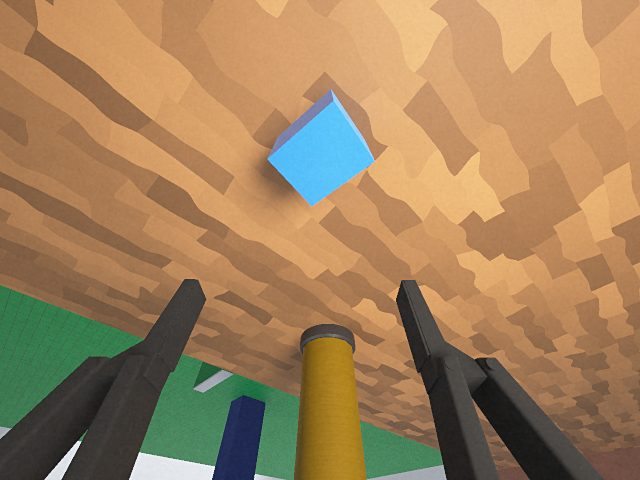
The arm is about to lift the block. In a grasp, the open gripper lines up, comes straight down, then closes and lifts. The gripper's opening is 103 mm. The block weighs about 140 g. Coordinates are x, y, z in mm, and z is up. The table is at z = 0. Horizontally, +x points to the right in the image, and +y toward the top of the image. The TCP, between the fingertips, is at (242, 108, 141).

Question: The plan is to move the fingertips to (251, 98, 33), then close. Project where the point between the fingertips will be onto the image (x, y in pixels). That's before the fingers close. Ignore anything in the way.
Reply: (318, 204)

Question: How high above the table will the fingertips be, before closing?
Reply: 33 mm

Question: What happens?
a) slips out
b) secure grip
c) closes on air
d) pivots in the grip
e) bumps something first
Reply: c
